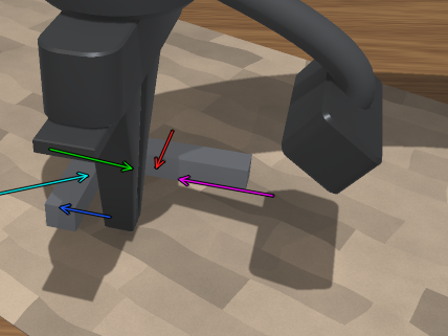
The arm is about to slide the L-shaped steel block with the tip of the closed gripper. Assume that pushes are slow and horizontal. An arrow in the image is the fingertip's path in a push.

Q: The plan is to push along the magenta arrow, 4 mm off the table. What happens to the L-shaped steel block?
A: It slides along with almost no turn.
